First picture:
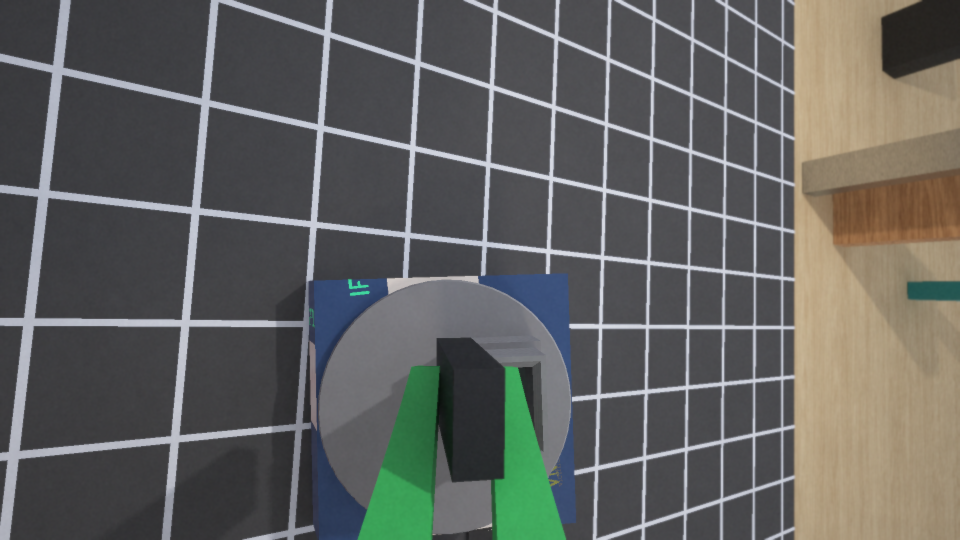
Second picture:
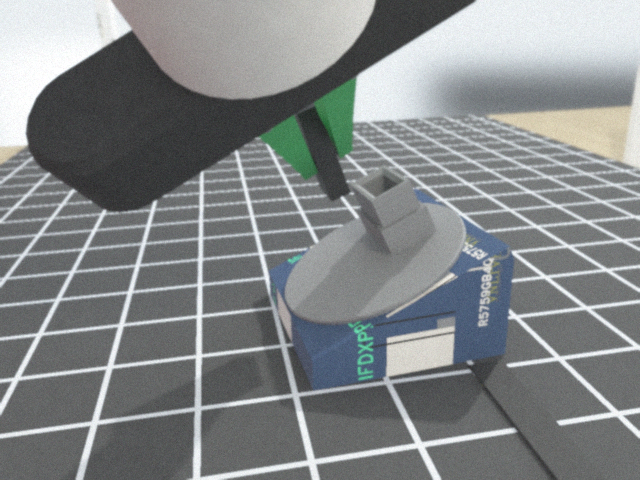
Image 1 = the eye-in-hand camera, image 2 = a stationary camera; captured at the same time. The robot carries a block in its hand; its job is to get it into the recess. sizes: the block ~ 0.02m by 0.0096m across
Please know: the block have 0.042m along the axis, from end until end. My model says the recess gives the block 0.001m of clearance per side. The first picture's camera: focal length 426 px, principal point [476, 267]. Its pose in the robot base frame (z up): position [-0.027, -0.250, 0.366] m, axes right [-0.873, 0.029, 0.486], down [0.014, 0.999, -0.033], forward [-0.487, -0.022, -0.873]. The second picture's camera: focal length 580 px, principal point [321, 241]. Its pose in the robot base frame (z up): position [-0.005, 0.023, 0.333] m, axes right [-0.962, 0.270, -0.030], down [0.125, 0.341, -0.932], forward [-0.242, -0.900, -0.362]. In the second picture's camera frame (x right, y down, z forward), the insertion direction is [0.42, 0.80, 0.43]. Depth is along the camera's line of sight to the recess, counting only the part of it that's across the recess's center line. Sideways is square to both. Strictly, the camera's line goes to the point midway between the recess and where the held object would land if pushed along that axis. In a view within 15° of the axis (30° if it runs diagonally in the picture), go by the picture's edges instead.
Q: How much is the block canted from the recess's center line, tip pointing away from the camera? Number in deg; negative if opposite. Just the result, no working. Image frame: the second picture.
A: -0.8

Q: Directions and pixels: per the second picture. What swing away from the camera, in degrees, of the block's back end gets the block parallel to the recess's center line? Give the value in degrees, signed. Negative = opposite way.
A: -0.8

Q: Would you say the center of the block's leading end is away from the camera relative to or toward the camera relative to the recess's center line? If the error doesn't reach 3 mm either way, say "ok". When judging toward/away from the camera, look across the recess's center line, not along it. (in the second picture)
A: away

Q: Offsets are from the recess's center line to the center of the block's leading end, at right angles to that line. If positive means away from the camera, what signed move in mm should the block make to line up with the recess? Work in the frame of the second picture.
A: -7.5 mm

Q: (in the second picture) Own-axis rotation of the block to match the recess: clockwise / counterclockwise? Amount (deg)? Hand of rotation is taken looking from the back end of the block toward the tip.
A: counterclockwise, 2.4°

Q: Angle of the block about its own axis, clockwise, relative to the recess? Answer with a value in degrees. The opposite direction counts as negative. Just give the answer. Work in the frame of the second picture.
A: 2.4

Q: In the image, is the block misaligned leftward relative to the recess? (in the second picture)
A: Yes

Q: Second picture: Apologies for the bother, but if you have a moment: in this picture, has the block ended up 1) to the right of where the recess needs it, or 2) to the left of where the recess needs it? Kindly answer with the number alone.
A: 2
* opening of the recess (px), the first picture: [515, 408]
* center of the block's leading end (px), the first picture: [453, 373]
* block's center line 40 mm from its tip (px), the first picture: [477, 421]
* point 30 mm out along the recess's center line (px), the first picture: [540, 450]
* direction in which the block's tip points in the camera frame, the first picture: [-0.16, 0.03, 0.99]
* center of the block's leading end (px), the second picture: [335, 191]
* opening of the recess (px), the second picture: [378, 182]
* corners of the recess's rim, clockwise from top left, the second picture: [358, 182], [380, 170], [399, 182], [375, 195]
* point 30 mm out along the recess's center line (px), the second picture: [351, 122]
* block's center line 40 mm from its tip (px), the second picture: [303, 109]
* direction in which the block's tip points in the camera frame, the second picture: [0.35, 0.84, 0.42]
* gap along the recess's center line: 1.9 mm
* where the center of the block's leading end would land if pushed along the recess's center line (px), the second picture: [337, 194]
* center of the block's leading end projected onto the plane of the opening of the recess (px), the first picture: [453, 372]
